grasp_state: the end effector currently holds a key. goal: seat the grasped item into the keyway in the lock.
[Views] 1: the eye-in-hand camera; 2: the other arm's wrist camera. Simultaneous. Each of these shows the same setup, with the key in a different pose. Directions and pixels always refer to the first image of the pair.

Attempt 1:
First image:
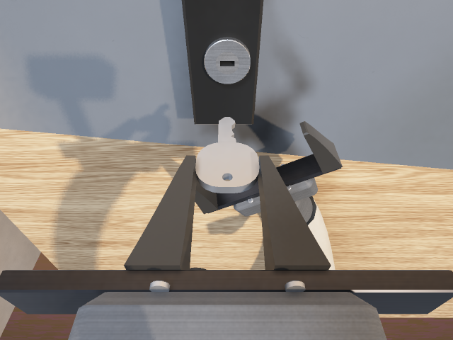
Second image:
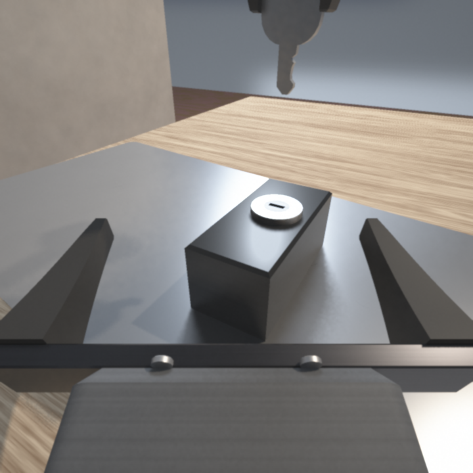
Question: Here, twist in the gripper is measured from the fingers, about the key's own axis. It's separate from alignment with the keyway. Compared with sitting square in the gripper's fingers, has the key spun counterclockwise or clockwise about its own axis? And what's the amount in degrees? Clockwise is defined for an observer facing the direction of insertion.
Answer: 0°
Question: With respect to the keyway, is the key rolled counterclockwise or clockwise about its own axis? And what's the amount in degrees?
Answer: 0°
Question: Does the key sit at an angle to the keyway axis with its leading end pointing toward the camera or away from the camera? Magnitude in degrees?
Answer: 0°

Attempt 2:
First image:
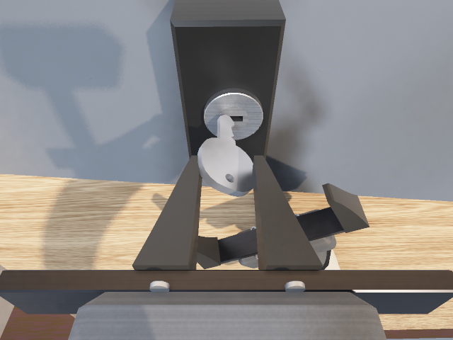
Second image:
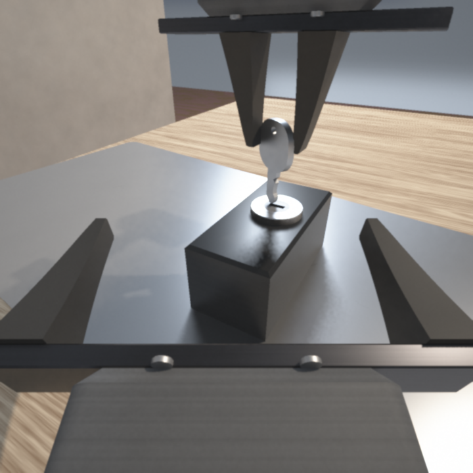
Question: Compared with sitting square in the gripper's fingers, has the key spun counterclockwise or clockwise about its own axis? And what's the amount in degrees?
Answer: Clockwise, 31°
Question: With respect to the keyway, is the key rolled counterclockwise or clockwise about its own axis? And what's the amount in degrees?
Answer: Clockwise, 31°
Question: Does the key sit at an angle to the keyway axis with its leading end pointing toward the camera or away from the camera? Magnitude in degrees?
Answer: 0°

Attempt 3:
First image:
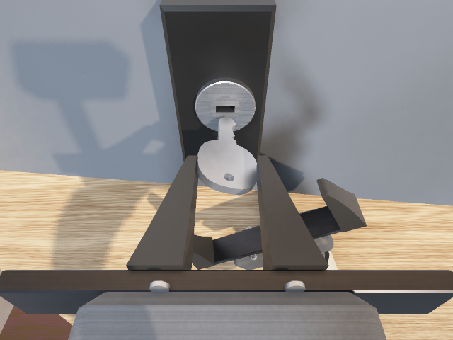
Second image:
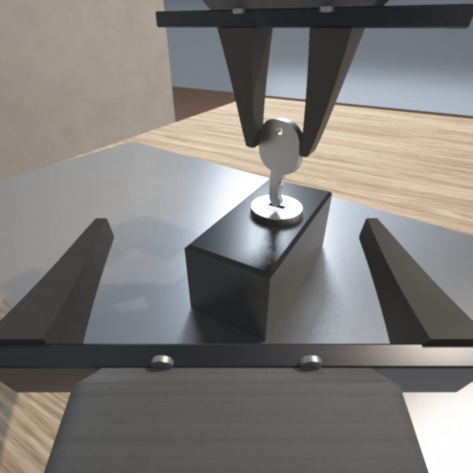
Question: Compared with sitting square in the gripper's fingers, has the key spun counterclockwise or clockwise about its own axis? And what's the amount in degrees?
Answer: Clockwise, 19°
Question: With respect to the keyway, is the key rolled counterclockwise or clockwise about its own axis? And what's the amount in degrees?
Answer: Clockwise, 19°
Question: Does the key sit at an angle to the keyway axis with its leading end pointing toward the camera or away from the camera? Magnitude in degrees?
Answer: 0°

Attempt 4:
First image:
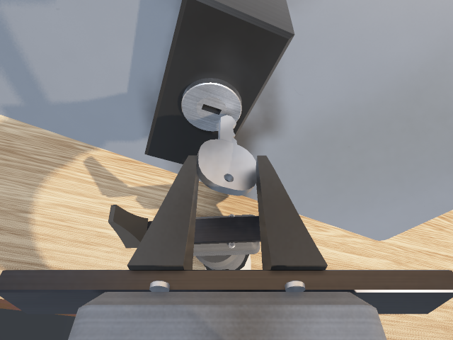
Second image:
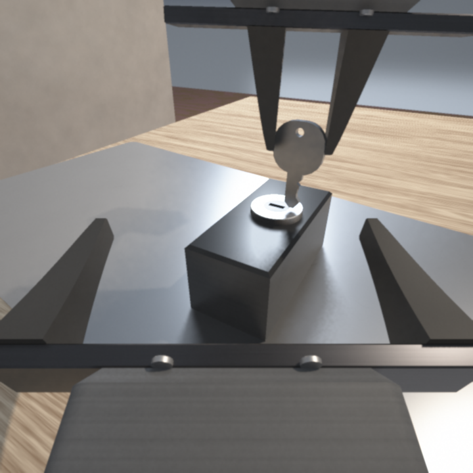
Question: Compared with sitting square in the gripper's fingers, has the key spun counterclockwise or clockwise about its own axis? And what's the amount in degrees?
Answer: Clockwise, 21°
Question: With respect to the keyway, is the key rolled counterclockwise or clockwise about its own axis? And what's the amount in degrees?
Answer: 0°
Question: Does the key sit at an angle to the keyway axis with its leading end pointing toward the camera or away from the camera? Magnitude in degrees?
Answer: Away, 2°

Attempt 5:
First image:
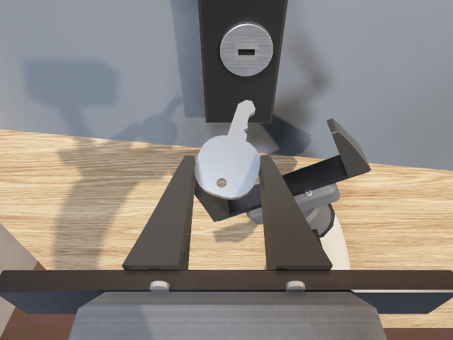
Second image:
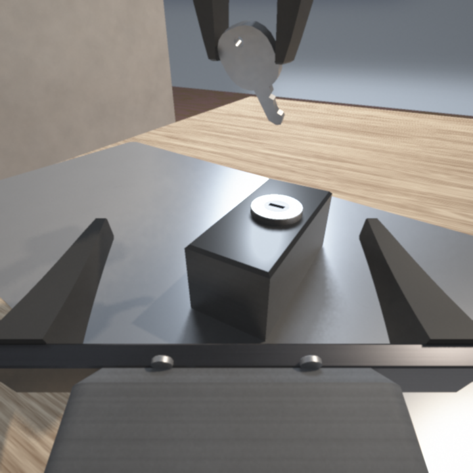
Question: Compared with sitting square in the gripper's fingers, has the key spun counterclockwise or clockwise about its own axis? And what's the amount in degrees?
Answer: 0°
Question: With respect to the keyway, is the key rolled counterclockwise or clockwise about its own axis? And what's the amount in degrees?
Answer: Clockwise, 4°
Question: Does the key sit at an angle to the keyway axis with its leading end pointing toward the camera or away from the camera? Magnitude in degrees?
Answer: Toward, 24°

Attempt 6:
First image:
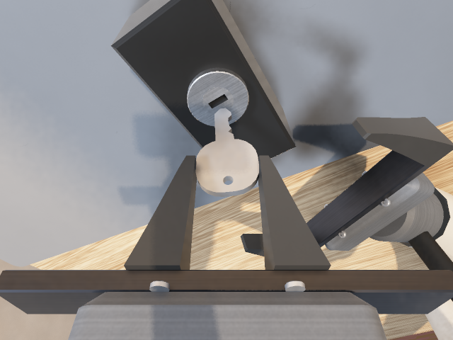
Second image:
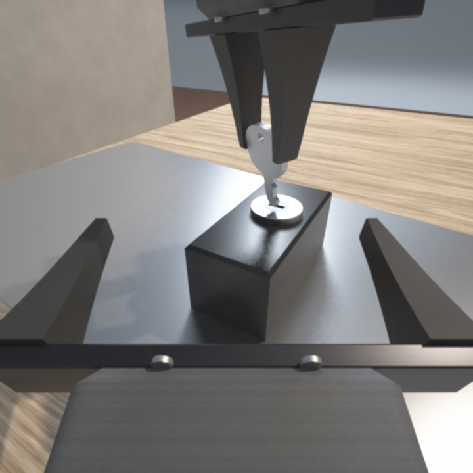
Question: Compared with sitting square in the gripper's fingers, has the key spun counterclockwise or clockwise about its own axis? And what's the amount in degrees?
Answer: Counterclockwise, 5°
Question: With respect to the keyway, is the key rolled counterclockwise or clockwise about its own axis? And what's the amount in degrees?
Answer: Clockwise, 26°
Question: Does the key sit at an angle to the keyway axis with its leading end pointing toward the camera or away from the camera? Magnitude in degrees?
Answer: Toward, 13°
